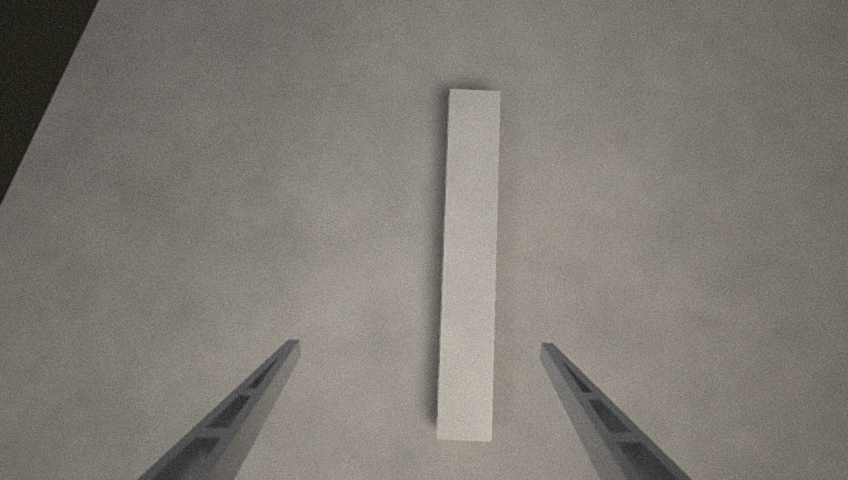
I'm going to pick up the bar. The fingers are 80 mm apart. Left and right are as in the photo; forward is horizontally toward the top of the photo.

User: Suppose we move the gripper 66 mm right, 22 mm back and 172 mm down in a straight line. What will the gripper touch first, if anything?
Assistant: The bar
